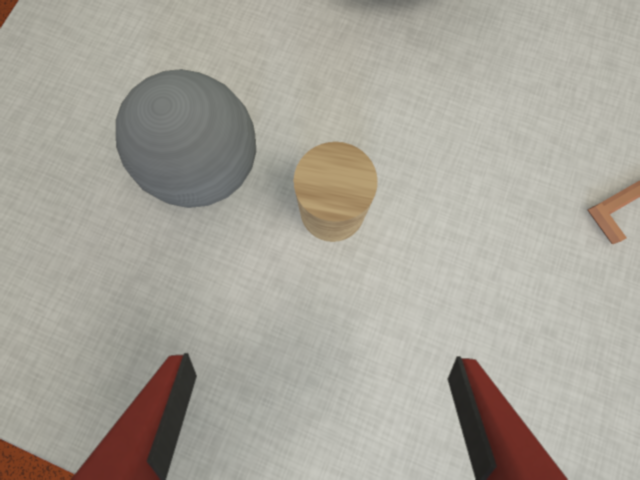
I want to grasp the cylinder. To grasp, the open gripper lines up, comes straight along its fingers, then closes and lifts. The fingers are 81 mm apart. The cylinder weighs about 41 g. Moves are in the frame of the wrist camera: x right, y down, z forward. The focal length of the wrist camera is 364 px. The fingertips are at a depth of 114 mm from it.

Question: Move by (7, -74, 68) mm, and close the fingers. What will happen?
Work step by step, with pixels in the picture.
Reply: Open fingertips: (255, 171) and (417, 172)
Their height above the table: 48 mm
Way in: clear.
The fingers overlap it by 15 mm from their tips.
Width at the pads: 40 mm
Once gripped, the pads press on it head-on.
Weight: about 41 g
Center of mass: (333, 197)
The pads can hold that.
Answer: It's held firmly, and lifts cleanly.

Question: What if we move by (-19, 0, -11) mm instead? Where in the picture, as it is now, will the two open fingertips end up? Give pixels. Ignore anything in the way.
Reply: (114, 377) and (399, 381)

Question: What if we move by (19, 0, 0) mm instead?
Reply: (252, 364) and (510, 367)

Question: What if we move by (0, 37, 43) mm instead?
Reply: (227, 416) and (415, 418)

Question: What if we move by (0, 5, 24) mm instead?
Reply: (214, 356) and (428, 358)

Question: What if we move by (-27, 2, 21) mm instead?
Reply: (140, 351) and (357, 353)

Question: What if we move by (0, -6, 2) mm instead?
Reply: (197, 343) and (450, 346)

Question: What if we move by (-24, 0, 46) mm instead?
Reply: (174, 328) and (358, 330)

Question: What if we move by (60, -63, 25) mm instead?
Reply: (371, 178) and (583, 180)
